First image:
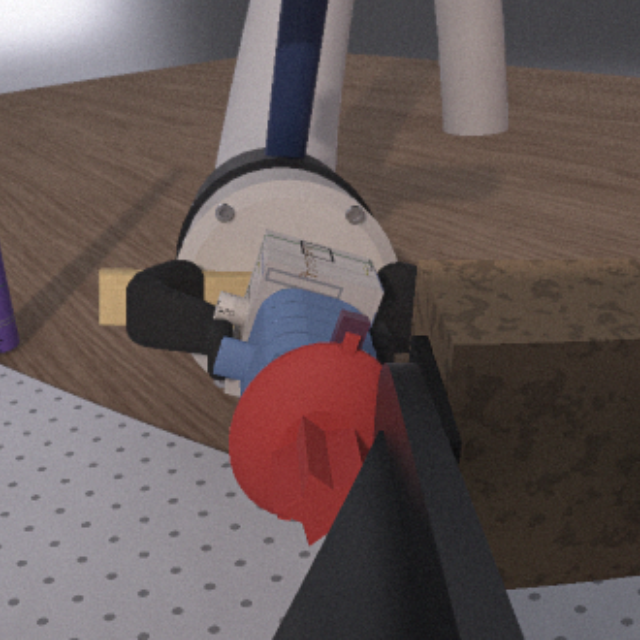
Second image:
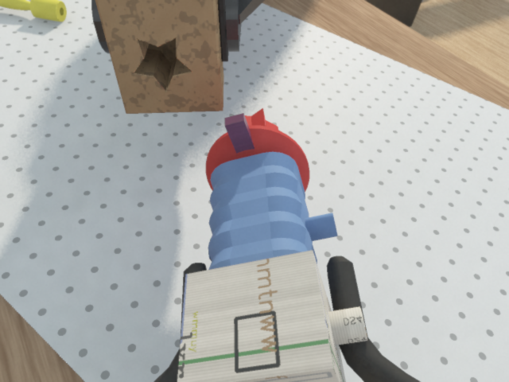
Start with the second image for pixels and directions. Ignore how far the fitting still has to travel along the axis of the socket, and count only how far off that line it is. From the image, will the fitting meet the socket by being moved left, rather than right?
Yes

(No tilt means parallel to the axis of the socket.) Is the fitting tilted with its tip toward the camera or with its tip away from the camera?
It's tilted 4° with its tip toward the camera.

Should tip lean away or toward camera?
away

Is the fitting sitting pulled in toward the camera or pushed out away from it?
Pushed out away from the camera, 18 mm.

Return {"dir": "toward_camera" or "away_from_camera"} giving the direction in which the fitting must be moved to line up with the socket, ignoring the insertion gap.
{"dir": "toward_camera"}

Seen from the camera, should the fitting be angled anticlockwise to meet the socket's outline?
No

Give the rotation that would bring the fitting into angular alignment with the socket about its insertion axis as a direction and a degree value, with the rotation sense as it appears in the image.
clockwise 16 deg
